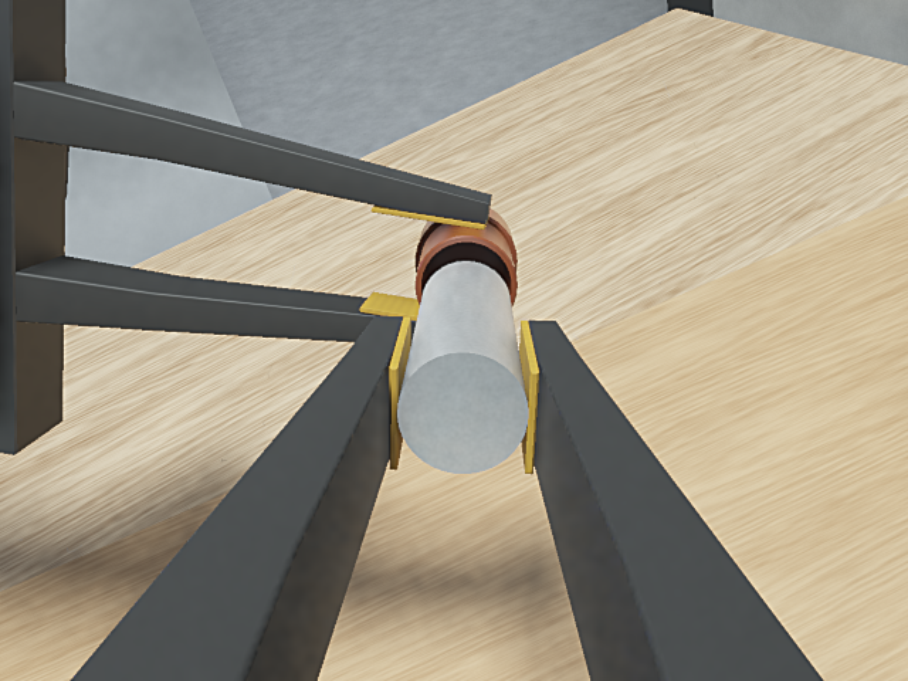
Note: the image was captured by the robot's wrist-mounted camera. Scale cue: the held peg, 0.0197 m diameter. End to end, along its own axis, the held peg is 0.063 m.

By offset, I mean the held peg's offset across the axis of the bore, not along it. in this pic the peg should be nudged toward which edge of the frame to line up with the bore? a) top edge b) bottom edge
a
